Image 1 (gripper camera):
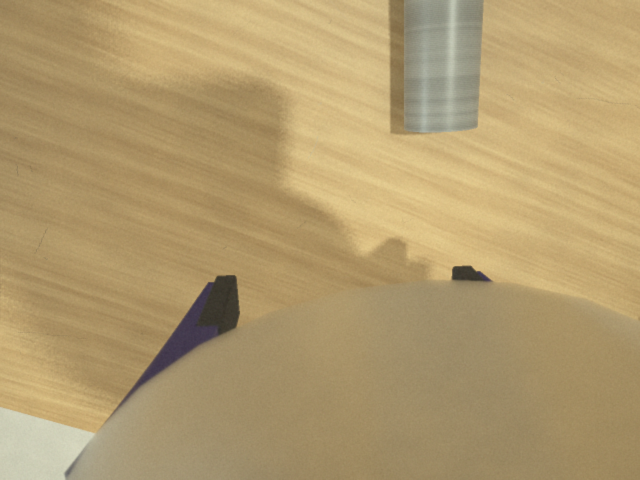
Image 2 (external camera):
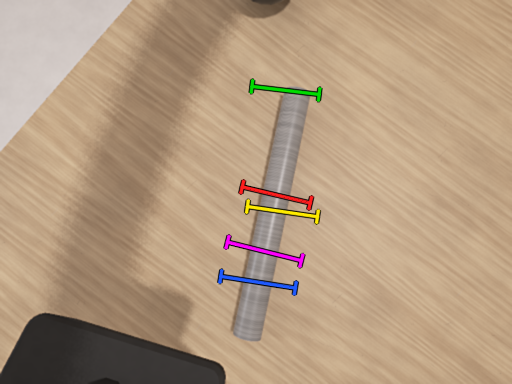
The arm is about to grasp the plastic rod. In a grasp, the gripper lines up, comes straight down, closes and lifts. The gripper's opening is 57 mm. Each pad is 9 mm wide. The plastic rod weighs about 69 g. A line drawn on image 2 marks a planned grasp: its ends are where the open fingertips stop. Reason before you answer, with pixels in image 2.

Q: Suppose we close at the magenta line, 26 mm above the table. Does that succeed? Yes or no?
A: Open fingertips: (227, 242) and (301, 260)
Way in: clear.
Between the pads: nothing. They close 4 mm short of it.
Answer: No
